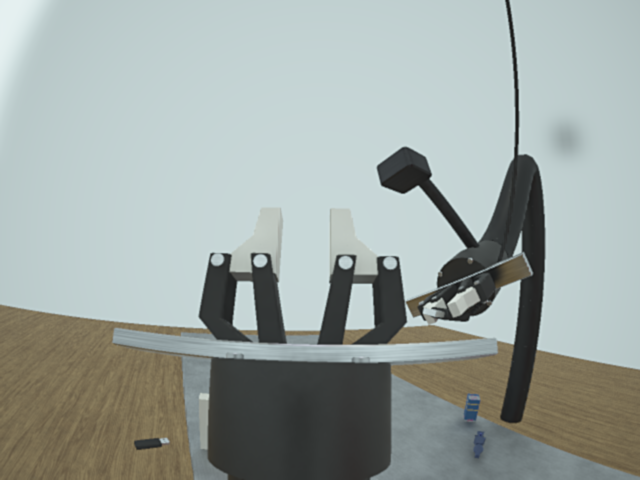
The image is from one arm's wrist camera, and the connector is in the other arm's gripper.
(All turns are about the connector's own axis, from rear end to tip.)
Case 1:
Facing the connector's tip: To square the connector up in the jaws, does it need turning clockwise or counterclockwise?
Counterclockwise
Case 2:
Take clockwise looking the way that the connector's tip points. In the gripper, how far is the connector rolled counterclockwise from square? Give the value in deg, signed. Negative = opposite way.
26
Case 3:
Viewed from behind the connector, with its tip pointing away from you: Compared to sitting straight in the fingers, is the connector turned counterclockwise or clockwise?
Counterclockwise
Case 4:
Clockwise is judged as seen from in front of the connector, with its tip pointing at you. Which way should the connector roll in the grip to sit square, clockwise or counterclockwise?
Counterclockwise
